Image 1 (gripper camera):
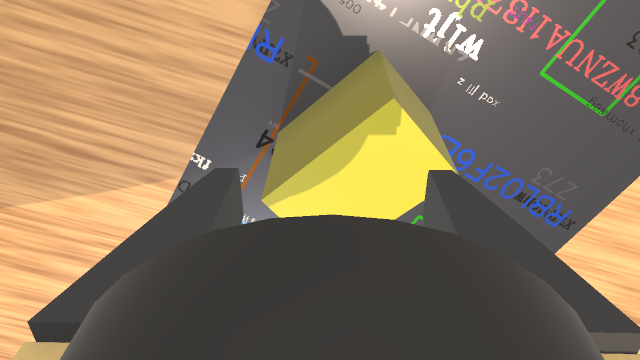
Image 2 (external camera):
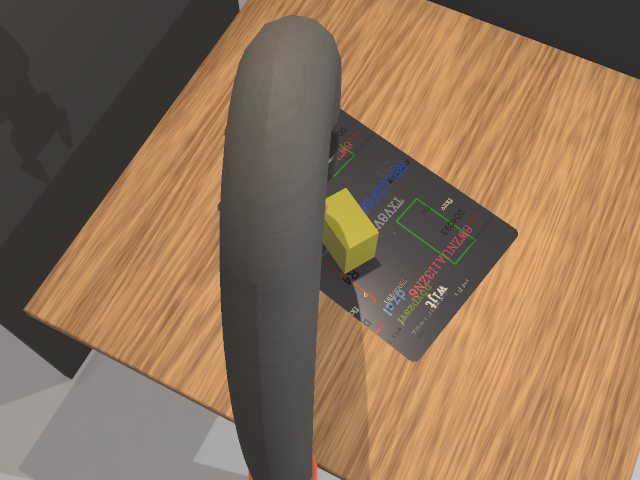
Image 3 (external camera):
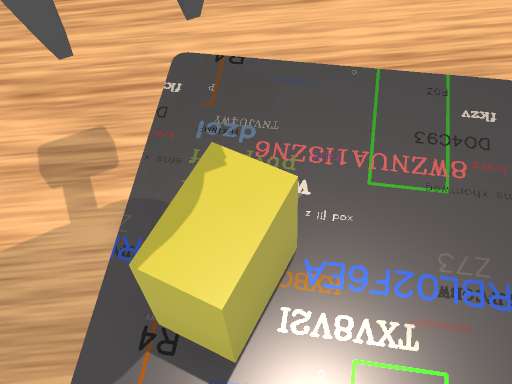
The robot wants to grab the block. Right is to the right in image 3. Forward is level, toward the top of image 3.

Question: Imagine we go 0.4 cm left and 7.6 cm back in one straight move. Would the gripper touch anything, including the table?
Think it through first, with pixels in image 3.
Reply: Path of the gripper's tip: [126, 27] to [93, 172]
Height above the table: 17.6 cm to 17.6 cm
Nothing is in the way.
Answer: No
